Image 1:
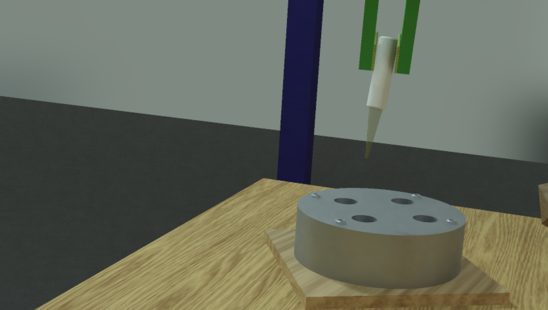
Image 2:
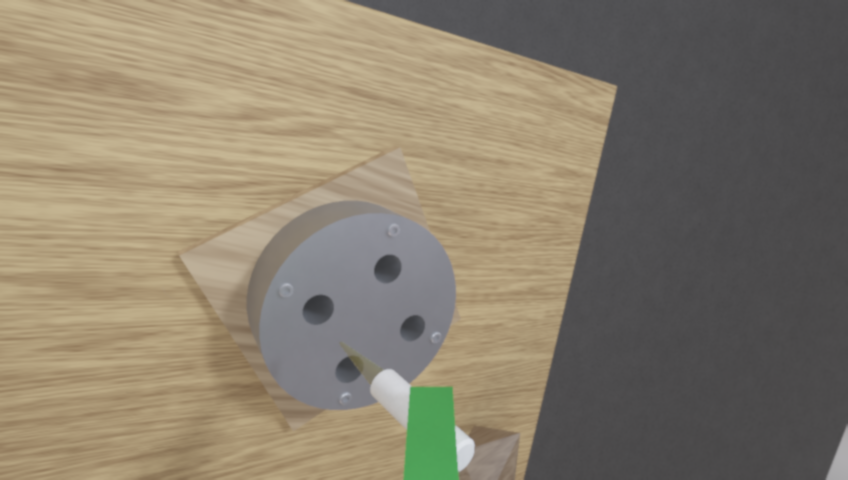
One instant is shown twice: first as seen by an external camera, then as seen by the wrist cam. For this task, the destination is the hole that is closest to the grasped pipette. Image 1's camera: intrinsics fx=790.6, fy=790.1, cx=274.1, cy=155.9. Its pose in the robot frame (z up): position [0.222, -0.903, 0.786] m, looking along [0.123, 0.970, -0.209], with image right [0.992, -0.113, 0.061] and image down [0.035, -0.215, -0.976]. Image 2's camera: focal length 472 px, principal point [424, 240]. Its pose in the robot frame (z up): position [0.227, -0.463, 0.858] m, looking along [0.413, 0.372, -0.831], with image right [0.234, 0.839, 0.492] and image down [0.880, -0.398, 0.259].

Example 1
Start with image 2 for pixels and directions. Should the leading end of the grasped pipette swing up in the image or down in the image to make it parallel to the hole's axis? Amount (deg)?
Down, 5 deg

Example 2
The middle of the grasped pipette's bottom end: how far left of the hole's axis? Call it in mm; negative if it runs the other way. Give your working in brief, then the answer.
Leading end at [340, 343], hole at [318, 309]
Gap along the axis ≈ 39.5 mm
Pushed straight in, it lands at [313, 307]
Its miss has a component of 5.2 px left
Scale that way ≈ 2.03 px/mm
Offset = 5.2 / 2.03 = 2.6 mm
Answer: +2.6

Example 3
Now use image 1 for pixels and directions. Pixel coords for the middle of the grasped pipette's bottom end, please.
[366, 158]

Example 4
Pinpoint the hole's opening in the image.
[364, 218]

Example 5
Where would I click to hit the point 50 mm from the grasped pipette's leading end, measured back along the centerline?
[381, 78]

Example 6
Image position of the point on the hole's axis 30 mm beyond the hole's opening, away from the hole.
[368, 172]

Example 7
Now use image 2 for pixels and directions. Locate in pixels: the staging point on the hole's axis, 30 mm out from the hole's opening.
[339, 335]

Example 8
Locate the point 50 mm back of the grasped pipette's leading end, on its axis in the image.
[412, 411]

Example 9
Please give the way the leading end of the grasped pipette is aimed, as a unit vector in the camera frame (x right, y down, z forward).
[-0.63, -0.32, 0.71]

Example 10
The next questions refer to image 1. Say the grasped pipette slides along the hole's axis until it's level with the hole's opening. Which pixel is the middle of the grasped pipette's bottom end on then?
[361, 219]

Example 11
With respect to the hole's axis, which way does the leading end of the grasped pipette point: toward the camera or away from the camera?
Toward

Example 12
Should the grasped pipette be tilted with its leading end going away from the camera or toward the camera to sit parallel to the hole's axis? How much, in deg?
Away, 9 deg
